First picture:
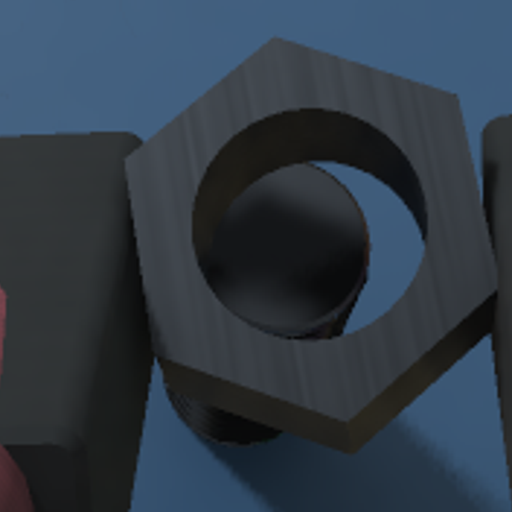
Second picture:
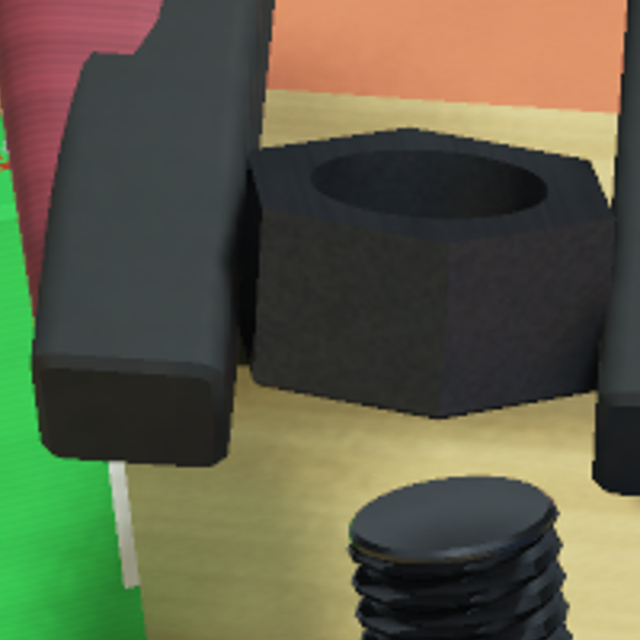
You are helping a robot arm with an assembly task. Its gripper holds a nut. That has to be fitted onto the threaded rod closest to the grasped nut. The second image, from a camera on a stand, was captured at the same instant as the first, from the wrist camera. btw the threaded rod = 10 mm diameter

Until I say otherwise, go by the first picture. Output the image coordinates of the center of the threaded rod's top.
(281, 241)
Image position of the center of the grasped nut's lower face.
(317, 268)
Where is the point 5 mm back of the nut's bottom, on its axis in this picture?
(312, 241)
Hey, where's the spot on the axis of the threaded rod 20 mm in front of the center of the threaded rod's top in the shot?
(327, 101)
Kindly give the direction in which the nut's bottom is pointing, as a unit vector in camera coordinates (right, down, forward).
[0.04, 0.43, 0.90]
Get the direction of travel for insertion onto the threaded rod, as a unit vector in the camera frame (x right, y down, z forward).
[-0.12, 0.48, 0.87]
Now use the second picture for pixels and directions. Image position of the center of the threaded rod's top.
(451, 512)
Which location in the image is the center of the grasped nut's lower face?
(418, 358)
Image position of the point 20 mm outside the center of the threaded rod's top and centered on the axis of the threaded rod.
(405, 105)
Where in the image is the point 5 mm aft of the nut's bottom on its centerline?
(425, 255)
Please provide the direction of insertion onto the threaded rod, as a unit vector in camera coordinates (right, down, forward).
[0.05, 0.95, 0.32]
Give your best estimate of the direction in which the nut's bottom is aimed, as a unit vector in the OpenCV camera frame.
[-0.10, 0.96, 0.26]
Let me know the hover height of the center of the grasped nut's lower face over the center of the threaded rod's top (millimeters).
6.5
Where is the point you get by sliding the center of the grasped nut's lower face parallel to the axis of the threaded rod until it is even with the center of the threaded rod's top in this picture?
(433, 486)
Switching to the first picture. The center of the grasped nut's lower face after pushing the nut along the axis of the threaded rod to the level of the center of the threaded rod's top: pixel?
(302, 306)
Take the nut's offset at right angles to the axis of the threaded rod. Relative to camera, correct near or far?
Far
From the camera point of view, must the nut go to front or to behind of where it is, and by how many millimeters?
To behind, 2.9 mm
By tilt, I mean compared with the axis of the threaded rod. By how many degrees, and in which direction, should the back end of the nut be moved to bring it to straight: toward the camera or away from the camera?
6°, away from the camera
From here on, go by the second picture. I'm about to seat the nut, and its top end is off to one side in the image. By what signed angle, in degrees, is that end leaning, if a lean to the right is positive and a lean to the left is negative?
10°
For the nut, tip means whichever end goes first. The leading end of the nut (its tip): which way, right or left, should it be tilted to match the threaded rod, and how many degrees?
Right, 10°
